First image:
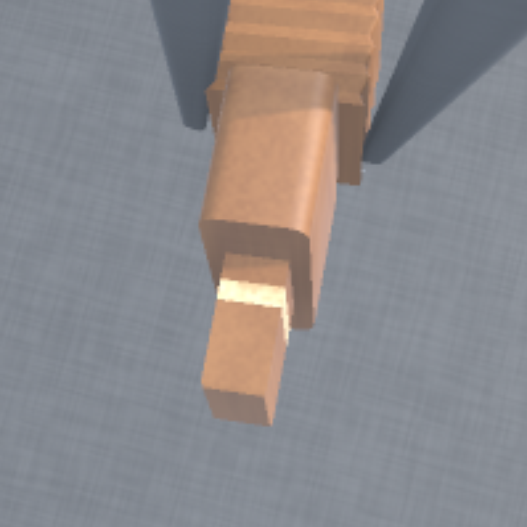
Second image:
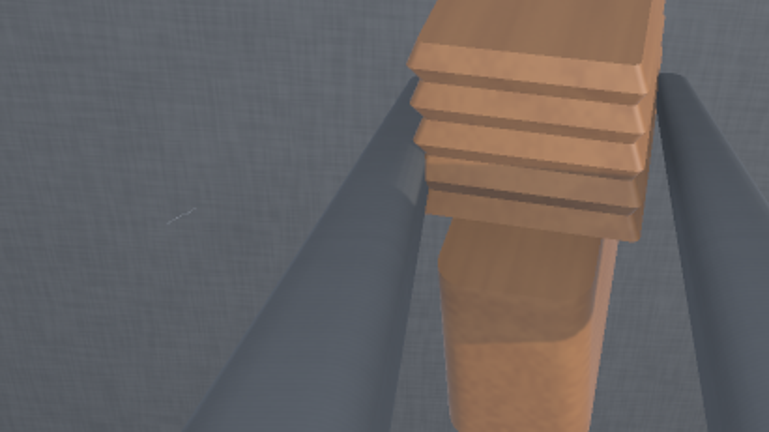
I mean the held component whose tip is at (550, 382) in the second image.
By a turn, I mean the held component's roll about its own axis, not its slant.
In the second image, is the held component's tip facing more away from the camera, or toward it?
away
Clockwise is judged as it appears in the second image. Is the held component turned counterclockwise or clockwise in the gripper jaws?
clockwise
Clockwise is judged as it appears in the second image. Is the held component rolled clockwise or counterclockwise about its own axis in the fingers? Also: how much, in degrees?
10 degrees clockwise
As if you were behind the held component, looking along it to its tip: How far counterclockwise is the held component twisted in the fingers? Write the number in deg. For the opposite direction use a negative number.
-10
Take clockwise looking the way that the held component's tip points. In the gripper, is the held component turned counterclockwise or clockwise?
clockwise
